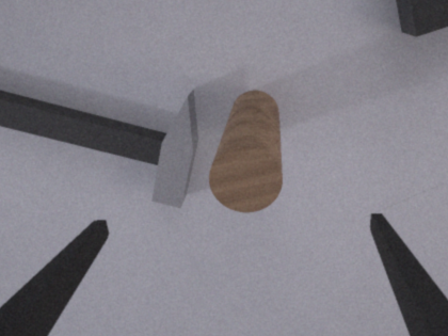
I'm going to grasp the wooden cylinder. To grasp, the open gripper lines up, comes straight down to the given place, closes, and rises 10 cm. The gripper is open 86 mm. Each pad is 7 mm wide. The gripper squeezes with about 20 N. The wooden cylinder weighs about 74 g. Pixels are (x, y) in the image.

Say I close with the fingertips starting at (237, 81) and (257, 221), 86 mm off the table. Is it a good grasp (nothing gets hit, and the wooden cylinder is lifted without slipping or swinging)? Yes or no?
Yes
